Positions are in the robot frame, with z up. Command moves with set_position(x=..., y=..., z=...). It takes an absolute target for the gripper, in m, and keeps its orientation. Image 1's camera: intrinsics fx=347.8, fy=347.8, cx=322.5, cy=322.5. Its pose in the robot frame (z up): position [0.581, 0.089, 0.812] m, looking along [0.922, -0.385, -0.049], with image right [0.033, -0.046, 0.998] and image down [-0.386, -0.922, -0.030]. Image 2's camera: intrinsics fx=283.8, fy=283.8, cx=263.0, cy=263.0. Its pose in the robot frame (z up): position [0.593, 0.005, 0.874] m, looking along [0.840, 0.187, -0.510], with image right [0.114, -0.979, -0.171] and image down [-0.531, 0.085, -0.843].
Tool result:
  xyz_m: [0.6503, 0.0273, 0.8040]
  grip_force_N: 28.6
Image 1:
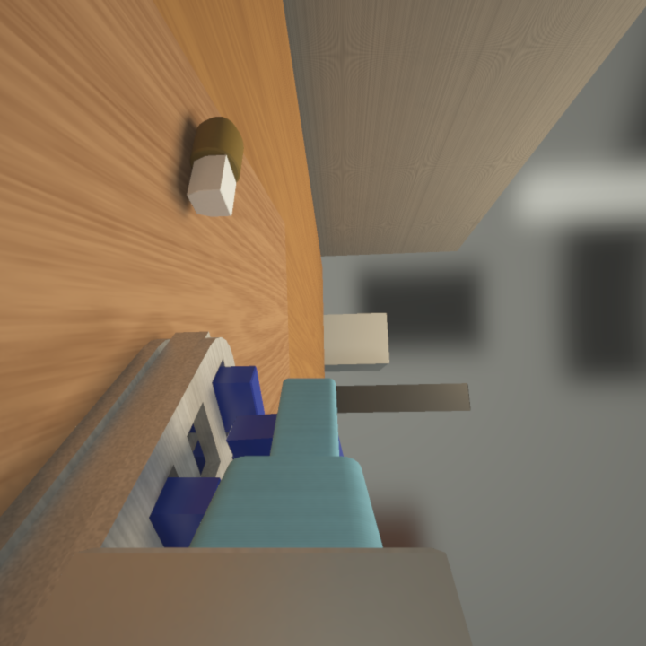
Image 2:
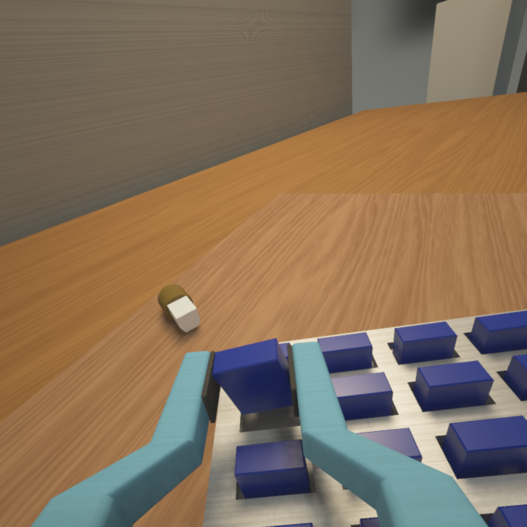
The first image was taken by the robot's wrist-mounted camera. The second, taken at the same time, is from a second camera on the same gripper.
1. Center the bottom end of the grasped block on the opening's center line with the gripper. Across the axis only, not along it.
set_position(x=0.6510, y=0.0283, z=0.8040)
